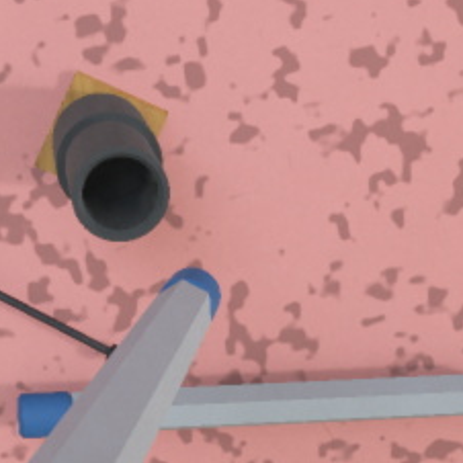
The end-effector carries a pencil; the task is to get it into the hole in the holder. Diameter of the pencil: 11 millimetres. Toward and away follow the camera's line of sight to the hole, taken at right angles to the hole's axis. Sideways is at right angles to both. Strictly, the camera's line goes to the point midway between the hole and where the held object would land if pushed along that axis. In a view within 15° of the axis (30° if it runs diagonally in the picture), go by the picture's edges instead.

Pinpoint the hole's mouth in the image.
(120, 194)
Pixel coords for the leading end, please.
(193, 293)
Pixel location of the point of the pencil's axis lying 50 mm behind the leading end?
(152, 360)
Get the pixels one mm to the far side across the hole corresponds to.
4.9
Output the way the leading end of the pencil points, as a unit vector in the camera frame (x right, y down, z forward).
[0.26, -0.11, 0.96]
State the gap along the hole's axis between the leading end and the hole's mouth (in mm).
4.3 mm
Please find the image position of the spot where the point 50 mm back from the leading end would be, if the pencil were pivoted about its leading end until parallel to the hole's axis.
(246, 408)
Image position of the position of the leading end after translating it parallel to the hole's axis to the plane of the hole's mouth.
(189, 286)
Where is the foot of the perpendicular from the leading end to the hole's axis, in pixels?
(122, 200)
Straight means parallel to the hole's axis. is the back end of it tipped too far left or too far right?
left
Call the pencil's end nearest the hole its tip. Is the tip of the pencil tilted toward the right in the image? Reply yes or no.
yes
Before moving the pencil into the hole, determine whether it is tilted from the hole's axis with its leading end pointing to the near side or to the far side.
far side
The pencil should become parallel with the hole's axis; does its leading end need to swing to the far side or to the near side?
near side
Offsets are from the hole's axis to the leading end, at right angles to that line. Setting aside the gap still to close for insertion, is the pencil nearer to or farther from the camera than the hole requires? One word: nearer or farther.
farther
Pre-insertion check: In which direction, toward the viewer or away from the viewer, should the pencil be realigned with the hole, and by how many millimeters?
Toward the viewer, 23.2 mm
